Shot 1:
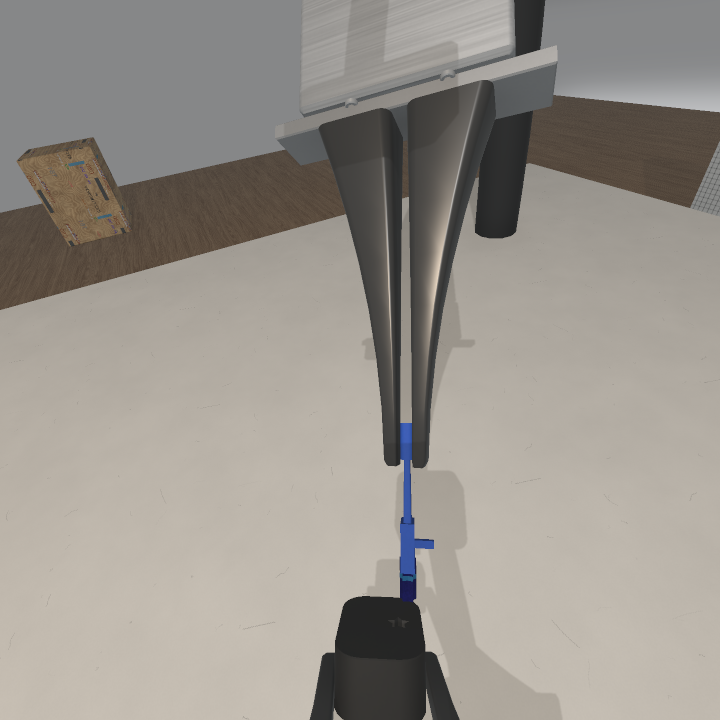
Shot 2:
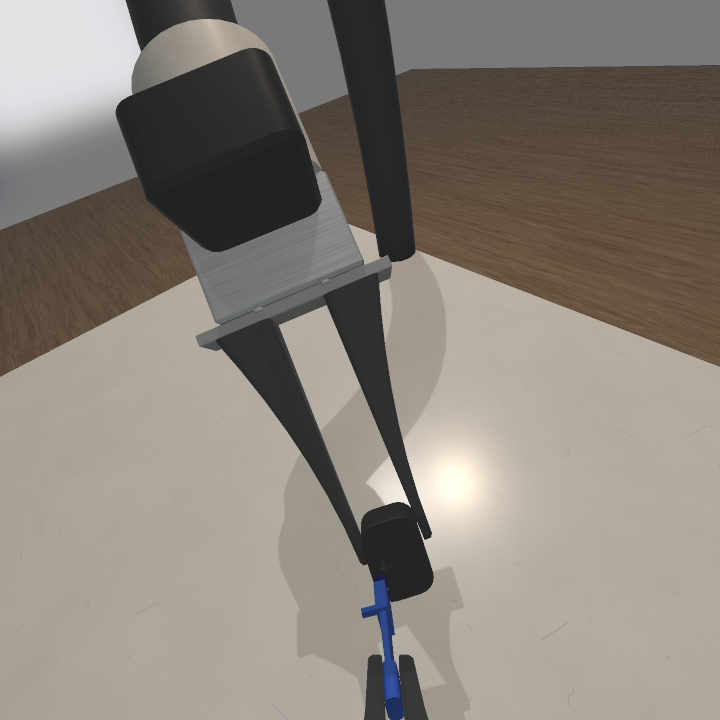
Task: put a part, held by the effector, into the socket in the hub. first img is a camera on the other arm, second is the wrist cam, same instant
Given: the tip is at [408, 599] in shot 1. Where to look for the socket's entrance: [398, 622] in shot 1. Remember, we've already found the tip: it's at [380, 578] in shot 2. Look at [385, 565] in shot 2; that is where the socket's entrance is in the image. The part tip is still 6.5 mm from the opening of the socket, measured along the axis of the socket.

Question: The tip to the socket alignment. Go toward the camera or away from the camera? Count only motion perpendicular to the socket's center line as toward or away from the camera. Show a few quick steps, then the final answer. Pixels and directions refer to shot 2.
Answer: Shot 2: tip at [380, 578], socket at [385, 565]
Shot 1: tip at [408, 599], socket at [398, 622]
Let g be the gap along the axis, d the offset away from shot 2's camera, and s the offset to the right in shot 2
s ≈ -2.9 mm
In shot 2 it looks 4.6 mm out along the axis: 0.49 g + 0.87 d + 0.01 s = 4.6
In shot 1 it looks 6.3 mm out along the axis: 0.89 g + 0.44 d + 0.08 s = 6.3
Solving: g = 6.5 mm, d = 1.6 mm
Final answer: Toward
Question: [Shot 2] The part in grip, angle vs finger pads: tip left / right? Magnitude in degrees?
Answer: Left, 2°
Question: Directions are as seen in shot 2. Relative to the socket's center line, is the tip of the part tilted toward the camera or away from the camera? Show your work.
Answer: Tip at [380, 578]
50 mm back along its center line: [392, 690]
If it were straight, that would be at [389, 679]
The difference has a component of 12.2 px away from the camera
At about 3.36 px/mm, that's 12.2 / 3.36 = 3.6 mm
Its back end leans asin(3.6 / 50) = 4° that way, so its tip points toward the camera
Final answer: Toward
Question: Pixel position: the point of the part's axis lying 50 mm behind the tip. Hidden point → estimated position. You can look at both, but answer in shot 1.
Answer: [407, 439]
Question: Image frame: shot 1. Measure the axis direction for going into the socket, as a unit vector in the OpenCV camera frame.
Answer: [-0.01, 0.99, -0.12]
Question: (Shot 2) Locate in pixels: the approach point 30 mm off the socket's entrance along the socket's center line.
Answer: [391, 611]
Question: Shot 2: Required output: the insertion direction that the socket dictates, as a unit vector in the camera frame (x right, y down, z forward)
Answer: [0.00, -0.03, 1.00]
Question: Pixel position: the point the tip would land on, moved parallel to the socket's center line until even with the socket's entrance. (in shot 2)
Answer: [379, 569]
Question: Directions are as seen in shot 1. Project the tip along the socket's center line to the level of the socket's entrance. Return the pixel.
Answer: [408, 621]
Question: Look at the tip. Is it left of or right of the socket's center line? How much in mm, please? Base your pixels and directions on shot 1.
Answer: Right, 3.1 mm
